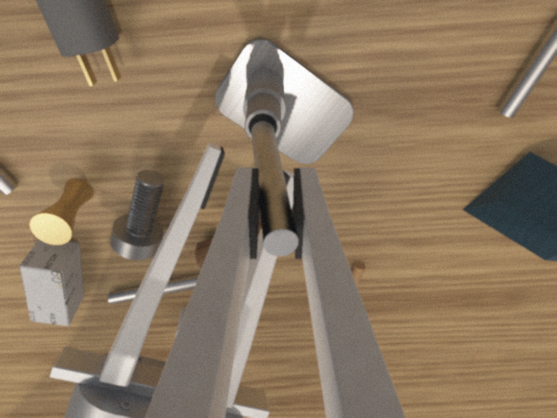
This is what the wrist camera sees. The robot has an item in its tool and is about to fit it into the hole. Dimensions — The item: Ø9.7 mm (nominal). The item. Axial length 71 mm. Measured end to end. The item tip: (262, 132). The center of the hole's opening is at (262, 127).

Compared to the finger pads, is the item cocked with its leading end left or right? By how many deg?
Left, 6°
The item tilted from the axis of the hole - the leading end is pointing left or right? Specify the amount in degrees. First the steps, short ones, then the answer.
Leading end at (262, 132)
50 mm back along its center line: (273, 199)
If it were straight, that would be at (258, 199)
The difference has a component of 15.4 px right
At about 3.15 px/mm, that's 15.4 / 3.15 = 4.9 mm
Its rear end leans asin(4.9 / 50) = 6° that way, so its leading end points left
Final answer: Left, 6°
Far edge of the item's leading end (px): (262, 142)
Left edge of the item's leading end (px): (251, 131)
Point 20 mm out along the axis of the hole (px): (261, 149)
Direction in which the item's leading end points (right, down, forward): [-0.10, -0.58, 0.81]
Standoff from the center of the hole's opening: 2.3 mm
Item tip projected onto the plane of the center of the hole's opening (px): (262, 129)
